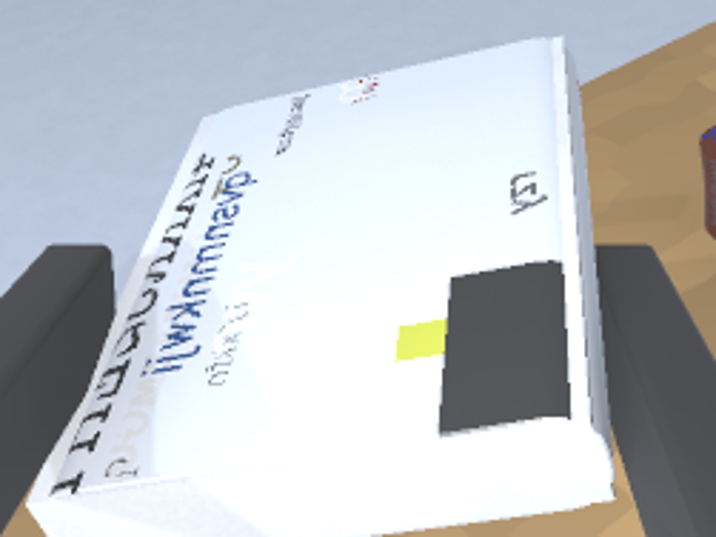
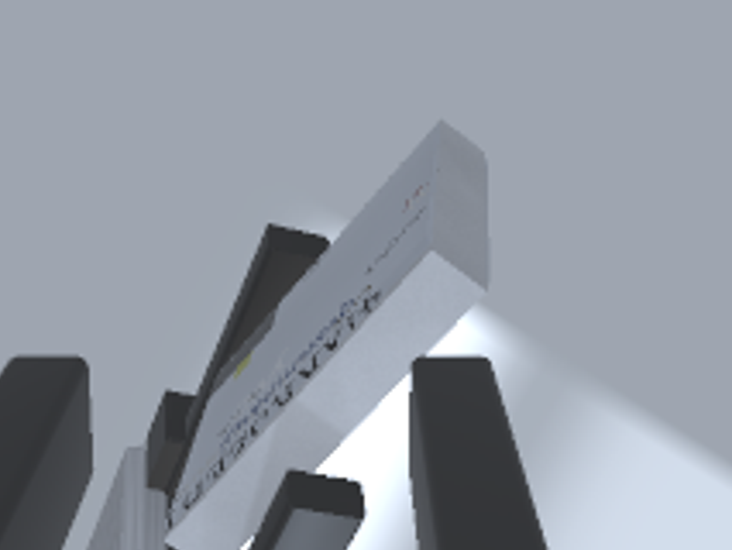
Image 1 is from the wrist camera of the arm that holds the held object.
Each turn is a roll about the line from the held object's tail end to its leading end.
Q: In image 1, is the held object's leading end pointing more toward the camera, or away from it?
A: Away
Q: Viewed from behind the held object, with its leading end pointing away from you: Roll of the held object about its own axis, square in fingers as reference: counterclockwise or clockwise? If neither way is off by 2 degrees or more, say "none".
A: Counterclockwise
